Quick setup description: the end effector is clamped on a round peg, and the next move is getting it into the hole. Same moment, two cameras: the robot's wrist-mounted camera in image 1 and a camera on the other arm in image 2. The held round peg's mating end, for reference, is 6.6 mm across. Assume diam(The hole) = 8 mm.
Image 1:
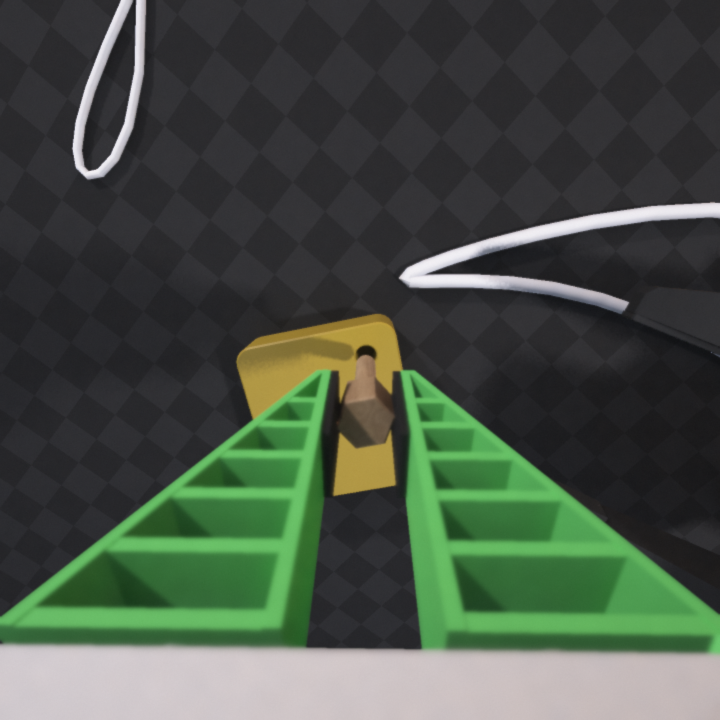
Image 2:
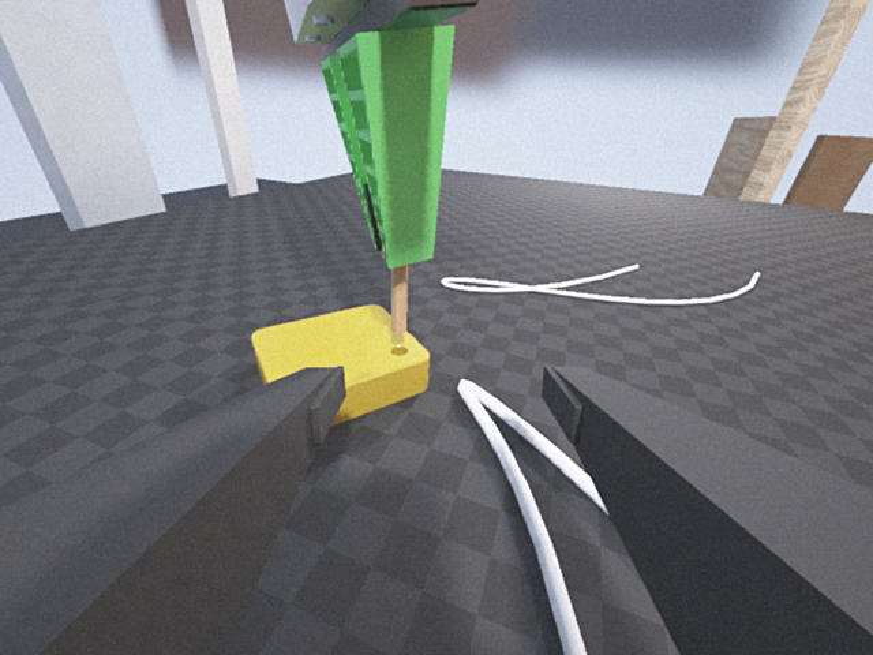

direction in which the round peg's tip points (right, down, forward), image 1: [0.01, -0.26, 0.96]
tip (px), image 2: [399, 330]
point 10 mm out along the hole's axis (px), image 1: [365, 363]
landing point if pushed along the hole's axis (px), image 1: [366, 356]
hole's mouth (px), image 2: [399, 350]
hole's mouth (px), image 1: [366, 356]

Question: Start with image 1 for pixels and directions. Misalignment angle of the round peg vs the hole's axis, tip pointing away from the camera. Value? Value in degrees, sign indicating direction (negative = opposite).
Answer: +0.4
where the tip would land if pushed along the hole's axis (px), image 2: [399, 350]
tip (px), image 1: [365, 364]
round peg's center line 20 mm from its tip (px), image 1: [365, 383]

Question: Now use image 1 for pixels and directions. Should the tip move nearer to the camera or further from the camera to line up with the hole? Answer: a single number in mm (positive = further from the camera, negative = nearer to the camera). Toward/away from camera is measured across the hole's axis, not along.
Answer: 0.0
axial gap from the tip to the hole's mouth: 10.7 mm
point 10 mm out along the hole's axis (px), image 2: [399, 331]
